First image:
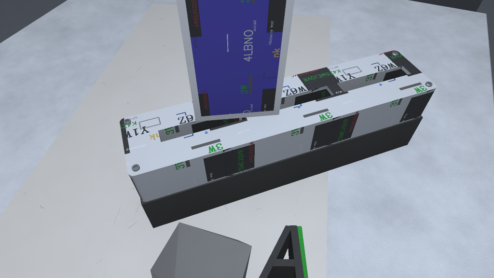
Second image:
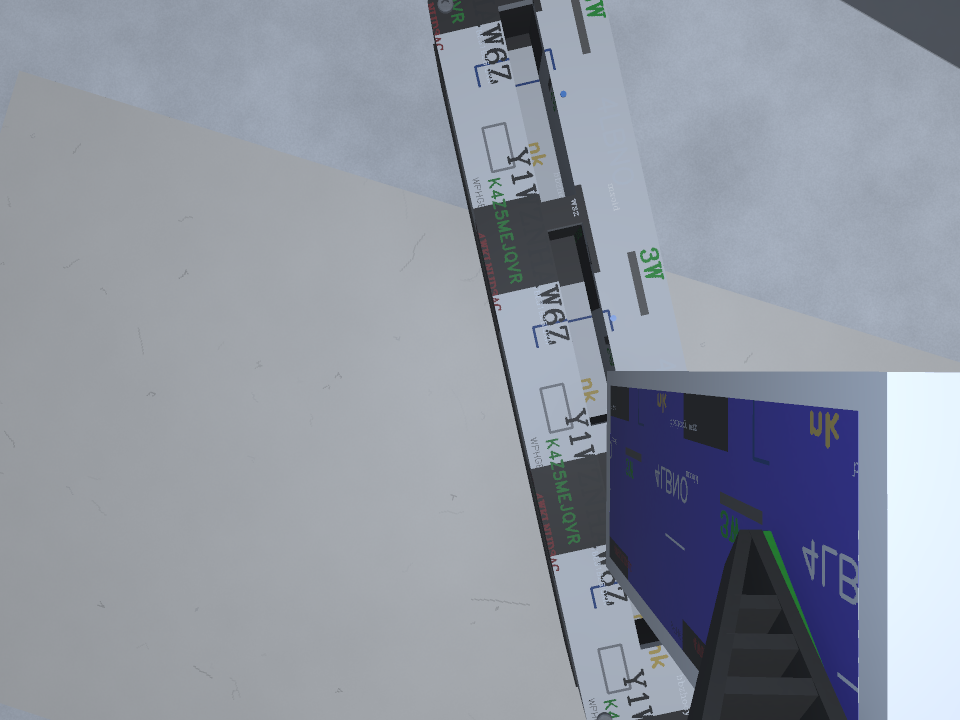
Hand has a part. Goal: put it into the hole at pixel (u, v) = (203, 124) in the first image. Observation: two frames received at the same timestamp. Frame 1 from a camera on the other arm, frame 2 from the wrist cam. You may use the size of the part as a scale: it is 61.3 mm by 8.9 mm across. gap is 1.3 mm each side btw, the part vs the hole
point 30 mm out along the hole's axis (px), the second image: (661, 580)
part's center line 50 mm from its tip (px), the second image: (672, 500)
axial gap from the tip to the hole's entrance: 2.0 mm
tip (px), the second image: (620, 468)
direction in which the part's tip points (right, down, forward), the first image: [-0.02, 0.62, 0.79]
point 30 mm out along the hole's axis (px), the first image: (198, 93)

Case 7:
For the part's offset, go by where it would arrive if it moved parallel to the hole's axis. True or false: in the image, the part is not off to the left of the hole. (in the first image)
True

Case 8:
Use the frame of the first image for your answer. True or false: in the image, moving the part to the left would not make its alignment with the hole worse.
True
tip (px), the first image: (237, 113)

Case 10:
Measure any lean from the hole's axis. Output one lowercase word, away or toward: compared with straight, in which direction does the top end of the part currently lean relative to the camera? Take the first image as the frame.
toward

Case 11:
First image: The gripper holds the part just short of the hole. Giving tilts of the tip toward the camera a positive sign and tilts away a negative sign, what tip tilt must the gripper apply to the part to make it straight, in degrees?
+2°
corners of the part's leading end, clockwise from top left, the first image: (195, 112), (276, 106), (279, 114), (195, 121)
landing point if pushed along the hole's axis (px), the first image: (237, 115)
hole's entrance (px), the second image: (636, 547)
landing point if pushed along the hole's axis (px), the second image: (619, 467)

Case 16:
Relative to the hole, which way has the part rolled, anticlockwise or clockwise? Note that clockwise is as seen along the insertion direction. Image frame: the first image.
clockwise
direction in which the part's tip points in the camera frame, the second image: [-0.02, 0.02, 1.00]

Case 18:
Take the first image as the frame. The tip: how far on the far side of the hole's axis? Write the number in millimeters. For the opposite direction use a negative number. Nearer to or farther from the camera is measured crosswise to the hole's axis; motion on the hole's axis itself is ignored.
5.7

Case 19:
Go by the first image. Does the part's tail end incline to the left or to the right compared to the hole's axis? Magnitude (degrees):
right, 1°
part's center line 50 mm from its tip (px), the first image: (236, 59)

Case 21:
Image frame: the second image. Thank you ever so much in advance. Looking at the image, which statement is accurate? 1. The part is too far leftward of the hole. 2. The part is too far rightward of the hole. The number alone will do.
1

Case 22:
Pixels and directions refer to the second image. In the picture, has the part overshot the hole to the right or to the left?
It has overshot to the left.
